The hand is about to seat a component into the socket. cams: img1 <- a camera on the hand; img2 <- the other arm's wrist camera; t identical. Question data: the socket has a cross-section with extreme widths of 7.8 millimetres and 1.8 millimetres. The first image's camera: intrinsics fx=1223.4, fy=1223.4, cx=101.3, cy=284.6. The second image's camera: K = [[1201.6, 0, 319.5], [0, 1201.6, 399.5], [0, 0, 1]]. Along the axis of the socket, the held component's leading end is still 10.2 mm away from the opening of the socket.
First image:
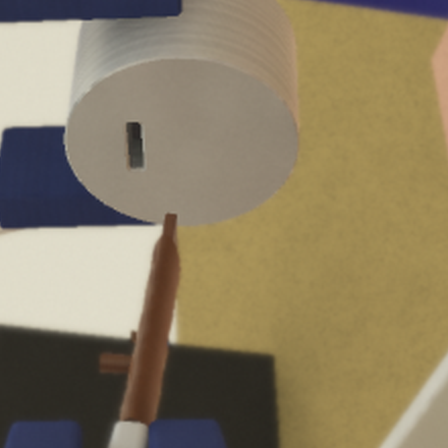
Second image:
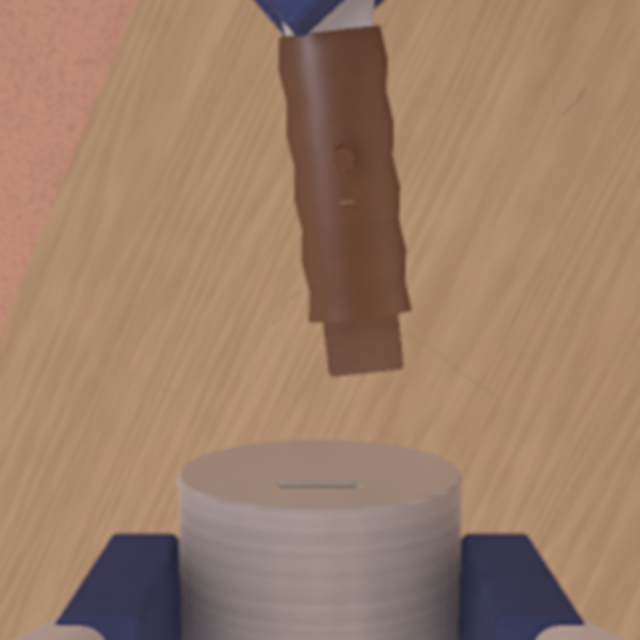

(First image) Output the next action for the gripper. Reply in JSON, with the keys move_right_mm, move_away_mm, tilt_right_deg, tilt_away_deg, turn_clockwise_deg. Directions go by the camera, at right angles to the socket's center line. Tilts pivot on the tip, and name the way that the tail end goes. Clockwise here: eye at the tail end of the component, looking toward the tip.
{"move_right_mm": -5.2, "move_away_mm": -4.2, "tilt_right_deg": 5, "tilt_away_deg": 6, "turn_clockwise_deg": -1}
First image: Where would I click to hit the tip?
(171, 235)
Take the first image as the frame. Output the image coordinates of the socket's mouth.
(135, 147)
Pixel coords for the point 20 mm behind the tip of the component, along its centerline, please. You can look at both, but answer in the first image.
(149, 358)
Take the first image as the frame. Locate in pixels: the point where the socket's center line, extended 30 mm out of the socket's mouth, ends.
(118, 343)
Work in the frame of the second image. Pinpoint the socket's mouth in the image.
(318, 484)
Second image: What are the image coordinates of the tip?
(366, 371)
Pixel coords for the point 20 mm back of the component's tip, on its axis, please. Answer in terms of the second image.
(344, 167)
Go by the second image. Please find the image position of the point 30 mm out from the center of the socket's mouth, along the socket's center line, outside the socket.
(318, 167)
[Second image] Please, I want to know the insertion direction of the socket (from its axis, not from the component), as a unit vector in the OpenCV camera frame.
[0.00, 0.98, 0.19]
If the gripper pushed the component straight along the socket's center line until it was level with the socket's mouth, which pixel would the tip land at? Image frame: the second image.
(365, 472)
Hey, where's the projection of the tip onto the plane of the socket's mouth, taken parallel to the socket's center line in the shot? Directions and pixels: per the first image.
(175, 174)
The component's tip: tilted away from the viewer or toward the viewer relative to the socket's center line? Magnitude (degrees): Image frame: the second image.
5° away
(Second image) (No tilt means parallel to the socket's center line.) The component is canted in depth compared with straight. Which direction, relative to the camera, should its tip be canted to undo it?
Toward the camera
